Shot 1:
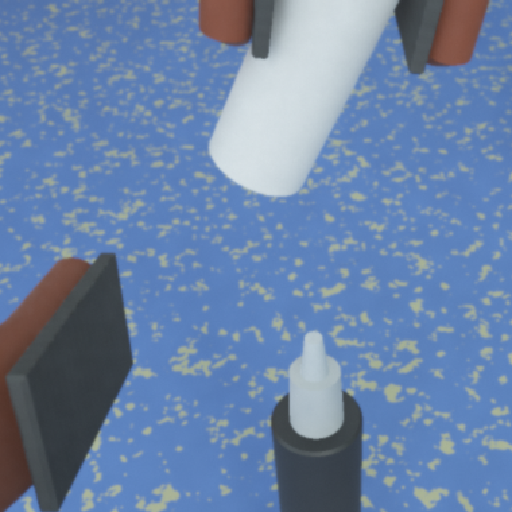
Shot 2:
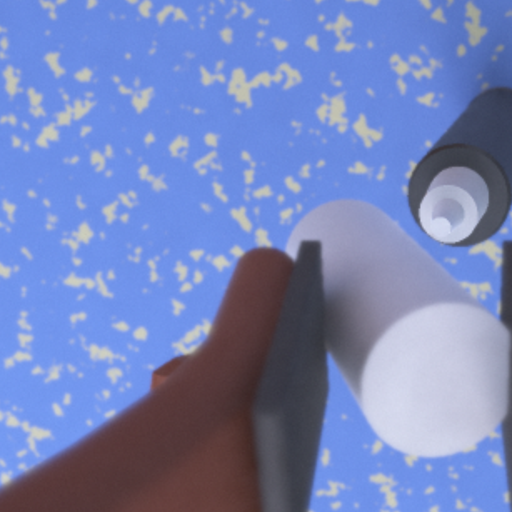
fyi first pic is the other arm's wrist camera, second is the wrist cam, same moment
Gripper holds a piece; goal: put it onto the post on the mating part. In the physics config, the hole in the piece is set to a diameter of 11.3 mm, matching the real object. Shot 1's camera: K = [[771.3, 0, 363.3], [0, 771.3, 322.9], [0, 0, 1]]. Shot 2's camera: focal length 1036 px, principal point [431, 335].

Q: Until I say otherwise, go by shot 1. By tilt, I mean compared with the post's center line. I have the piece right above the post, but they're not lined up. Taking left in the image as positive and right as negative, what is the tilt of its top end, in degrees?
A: -26°
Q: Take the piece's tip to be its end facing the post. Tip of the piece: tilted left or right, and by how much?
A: Left by 26°
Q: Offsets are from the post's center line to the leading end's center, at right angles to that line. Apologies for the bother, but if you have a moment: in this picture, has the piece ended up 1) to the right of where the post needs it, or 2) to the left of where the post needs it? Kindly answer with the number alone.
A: 2
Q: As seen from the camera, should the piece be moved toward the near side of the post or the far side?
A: near
